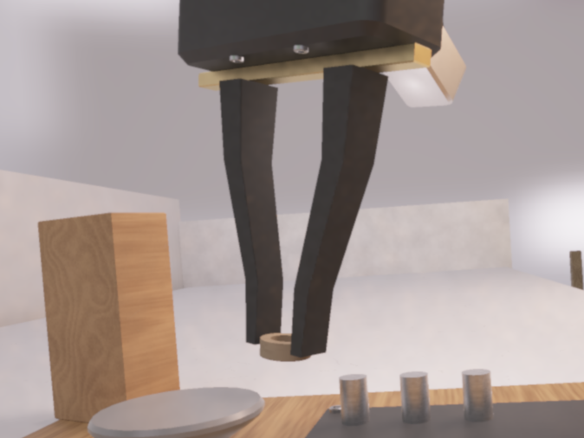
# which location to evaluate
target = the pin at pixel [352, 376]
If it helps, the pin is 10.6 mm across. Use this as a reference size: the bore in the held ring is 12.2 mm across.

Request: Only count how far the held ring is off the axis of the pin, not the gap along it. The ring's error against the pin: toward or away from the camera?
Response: Away
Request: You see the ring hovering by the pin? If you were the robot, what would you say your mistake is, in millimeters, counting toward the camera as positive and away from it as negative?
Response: -11 mm
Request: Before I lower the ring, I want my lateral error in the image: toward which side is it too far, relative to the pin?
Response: The left.
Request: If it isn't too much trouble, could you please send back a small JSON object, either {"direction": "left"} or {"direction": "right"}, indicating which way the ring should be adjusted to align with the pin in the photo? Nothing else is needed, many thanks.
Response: {"direction": "right"}
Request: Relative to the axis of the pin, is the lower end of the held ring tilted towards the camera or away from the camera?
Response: Away
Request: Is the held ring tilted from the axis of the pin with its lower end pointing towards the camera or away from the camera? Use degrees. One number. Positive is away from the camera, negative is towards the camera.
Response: 4
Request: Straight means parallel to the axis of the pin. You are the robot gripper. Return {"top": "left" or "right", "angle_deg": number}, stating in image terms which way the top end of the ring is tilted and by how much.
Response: {"top": "right", "angle_deg": 7}
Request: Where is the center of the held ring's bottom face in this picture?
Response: (285, 355)
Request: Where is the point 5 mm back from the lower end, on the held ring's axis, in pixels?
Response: (286, 343)
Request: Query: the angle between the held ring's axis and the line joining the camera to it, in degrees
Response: 76
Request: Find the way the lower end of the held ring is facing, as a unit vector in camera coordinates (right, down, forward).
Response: [-0.06, 0.99, 0.09]
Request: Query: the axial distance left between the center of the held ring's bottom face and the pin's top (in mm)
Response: 8
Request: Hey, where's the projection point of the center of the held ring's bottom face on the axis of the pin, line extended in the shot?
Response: (351, 354)
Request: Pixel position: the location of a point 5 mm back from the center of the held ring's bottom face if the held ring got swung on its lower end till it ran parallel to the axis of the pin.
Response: (284, 342)
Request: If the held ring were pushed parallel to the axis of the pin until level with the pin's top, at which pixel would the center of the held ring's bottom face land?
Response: (287, 376)
